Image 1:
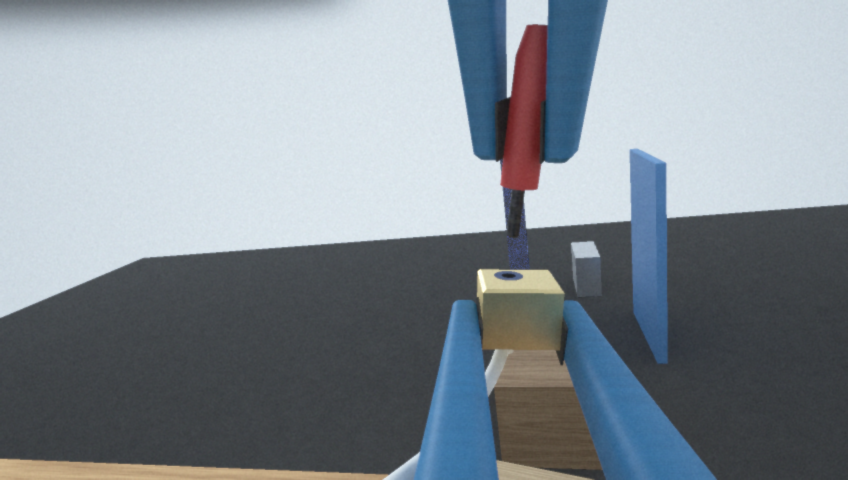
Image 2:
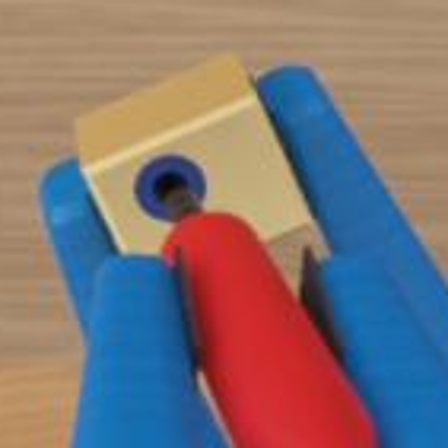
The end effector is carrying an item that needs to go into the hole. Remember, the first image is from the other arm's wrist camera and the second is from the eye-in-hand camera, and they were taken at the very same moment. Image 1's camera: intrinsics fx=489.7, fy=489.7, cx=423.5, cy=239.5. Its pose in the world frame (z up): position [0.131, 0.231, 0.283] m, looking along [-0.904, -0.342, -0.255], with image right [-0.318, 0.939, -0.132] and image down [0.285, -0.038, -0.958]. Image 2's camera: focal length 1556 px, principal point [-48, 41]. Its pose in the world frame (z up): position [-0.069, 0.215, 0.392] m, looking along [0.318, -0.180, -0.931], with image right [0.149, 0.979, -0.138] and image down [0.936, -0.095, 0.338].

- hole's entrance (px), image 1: [508, 275]
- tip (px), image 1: [512, 236]
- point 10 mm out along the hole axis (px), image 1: [510, 240]
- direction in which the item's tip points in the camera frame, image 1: [-0.07, 0.95, 0.30]
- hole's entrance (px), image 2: [170, 188]
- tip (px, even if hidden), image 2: [180, 201]
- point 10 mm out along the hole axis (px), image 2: [181, 224]
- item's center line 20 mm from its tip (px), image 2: [225, 288]
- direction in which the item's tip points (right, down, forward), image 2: [-0.06, -0.29, 0.95]
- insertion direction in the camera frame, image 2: [0.02, -0.29, 0.96]
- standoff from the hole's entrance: 10.5 mm
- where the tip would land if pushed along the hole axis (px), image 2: [168, 164]
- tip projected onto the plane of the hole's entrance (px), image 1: [510, 272]
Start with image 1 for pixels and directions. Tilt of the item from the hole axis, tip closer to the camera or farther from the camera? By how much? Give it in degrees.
2° farther
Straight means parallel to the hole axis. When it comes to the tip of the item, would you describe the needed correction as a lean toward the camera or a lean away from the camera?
Toward
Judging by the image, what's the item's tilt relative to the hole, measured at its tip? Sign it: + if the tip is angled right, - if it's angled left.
-4°
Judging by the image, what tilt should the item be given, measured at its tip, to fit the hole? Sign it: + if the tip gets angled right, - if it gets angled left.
4°
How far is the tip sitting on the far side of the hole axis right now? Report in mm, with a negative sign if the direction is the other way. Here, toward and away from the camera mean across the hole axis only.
2.8
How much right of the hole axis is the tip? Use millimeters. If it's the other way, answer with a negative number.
0.5
